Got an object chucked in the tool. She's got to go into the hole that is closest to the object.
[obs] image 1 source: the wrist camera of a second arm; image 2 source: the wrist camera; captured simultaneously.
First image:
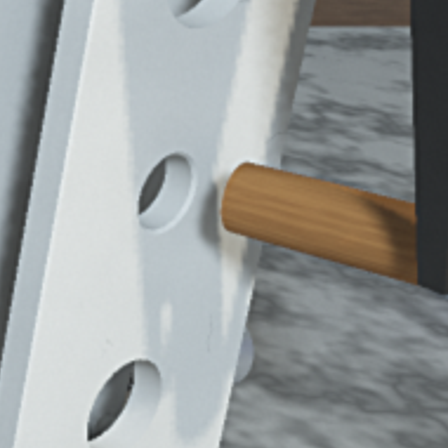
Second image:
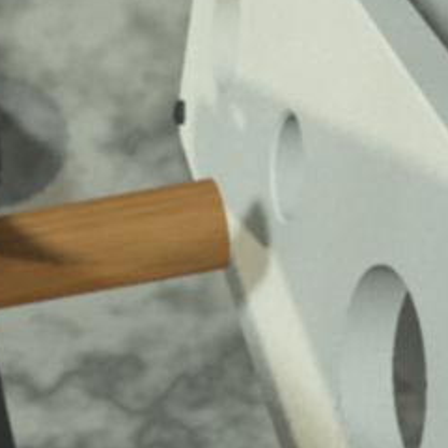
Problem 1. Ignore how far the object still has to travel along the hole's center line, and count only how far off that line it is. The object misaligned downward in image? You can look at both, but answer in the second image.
Yes
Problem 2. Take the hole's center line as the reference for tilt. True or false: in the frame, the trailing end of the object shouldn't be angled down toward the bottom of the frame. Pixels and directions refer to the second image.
True
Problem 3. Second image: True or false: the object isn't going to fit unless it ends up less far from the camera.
True
